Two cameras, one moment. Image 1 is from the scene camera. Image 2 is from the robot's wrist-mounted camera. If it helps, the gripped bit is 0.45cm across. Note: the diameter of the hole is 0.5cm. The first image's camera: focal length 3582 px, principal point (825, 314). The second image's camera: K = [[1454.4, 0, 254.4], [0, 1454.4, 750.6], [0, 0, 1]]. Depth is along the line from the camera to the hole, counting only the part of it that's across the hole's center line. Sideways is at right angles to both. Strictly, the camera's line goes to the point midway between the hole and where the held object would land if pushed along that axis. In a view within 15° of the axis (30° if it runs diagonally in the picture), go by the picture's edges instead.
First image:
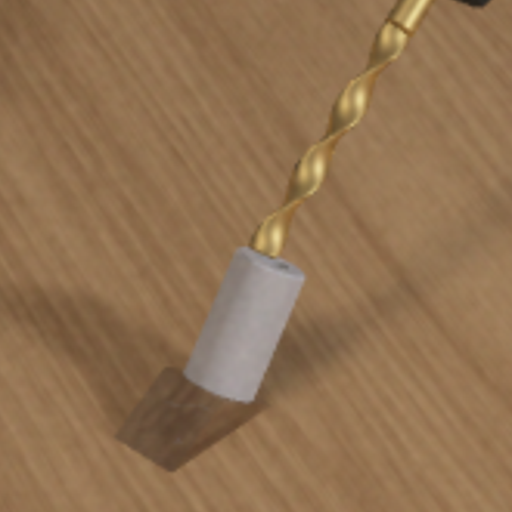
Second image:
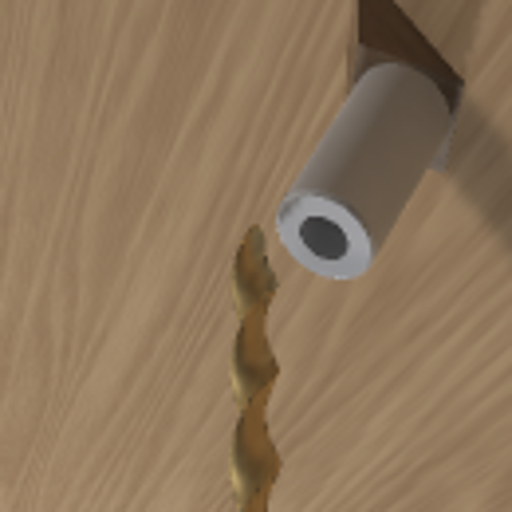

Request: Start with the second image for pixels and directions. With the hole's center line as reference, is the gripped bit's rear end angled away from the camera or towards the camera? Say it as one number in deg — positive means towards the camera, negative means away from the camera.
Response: 15

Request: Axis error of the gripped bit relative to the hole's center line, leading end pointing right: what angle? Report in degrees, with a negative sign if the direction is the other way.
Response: -21

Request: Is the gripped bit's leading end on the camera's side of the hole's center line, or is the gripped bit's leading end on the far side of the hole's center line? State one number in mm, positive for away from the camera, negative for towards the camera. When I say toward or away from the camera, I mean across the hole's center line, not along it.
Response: 4.0

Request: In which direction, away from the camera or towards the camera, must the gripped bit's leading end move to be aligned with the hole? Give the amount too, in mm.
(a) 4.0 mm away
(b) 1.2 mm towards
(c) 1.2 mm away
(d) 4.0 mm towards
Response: d
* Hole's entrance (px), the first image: (271, 261)
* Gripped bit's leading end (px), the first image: (261, 252)
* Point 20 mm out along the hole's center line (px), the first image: (328, 127)
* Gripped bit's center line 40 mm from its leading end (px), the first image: (409, 10)
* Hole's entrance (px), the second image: (323, 238)
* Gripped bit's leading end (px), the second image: (254, 244)
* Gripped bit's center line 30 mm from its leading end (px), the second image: (254, 483)
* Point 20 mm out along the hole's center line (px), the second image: (230, 390)
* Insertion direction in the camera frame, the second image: [0.43, -0.81, 0.41]
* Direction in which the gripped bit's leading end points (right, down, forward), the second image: [0.00, -0.85, 0.53]
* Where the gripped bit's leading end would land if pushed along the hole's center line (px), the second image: (262, 231)
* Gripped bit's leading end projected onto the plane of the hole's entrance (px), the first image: (256, 264)

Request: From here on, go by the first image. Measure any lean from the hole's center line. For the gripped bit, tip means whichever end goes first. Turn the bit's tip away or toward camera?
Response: away
